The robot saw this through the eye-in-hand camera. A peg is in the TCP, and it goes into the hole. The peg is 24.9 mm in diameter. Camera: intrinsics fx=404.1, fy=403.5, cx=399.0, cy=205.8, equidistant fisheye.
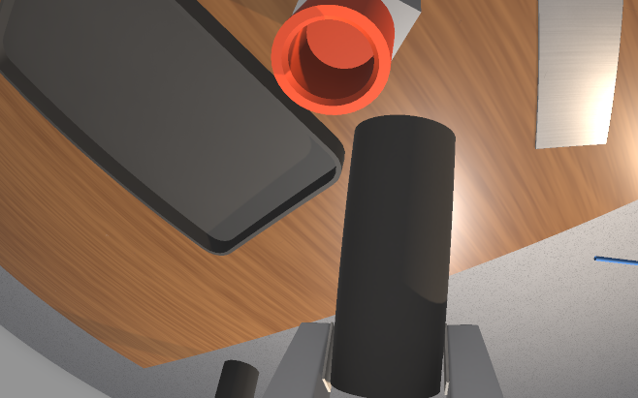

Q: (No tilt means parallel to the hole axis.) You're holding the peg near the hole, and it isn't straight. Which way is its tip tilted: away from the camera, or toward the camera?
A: toward

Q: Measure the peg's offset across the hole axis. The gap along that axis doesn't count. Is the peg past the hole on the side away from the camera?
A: Yes

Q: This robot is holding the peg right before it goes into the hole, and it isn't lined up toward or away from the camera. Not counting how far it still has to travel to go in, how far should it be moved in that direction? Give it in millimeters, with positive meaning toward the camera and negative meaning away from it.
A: +4.3 mm

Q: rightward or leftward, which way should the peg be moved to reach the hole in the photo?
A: leftward

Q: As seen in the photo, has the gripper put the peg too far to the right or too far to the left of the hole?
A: It has put it too far to the right.
